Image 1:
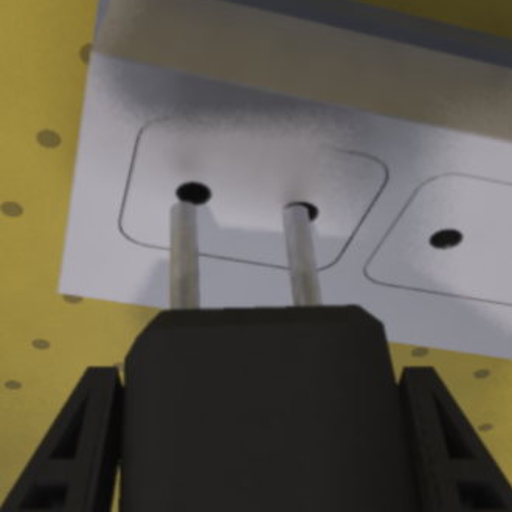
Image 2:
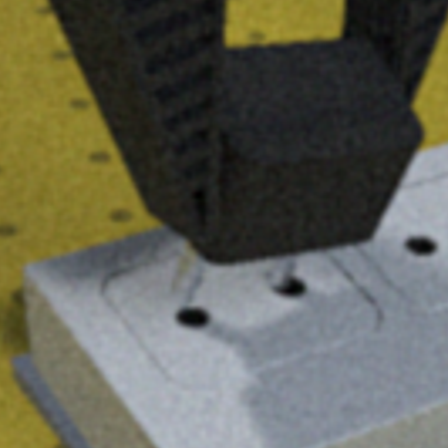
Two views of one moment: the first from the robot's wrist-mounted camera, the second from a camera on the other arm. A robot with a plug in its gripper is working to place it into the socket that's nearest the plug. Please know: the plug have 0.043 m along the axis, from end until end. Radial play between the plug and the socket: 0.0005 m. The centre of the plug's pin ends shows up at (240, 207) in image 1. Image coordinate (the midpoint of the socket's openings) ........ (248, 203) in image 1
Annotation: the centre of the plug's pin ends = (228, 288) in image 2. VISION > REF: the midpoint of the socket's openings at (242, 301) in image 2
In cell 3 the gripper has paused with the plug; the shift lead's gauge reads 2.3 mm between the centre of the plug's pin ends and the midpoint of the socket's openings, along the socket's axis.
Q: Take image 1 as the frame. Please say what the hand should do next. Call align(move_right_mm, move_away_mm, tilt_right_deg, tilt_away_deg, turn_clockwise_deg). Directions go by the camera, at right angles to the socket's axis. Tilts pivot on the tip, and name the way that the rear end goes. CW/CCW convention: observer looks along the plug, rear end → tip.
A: align(1.3, 2.0, -5, -16, 0)
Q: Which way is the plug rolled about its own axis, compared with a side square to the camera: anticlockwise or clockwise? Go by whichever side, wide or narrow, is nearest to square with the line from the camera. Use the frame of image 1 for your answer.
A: clockwise
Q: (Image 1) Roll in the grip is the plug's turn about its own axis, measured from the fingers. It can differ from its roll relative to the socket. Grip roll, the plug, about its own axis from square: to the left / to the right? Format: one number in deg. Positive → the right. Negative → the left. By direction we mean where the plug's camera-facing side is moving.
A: +16
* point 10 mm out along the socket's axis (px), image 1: (248, 255)
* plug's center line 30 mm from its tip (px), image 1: (258, 426)
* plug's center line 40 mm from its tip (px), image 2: (306, 101)
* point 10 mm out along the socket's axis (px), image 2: (244, 252)
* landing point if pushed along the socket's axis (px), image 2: (228, 299)
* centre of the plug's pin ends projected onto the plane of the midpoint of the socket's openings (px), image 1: (240, 195)
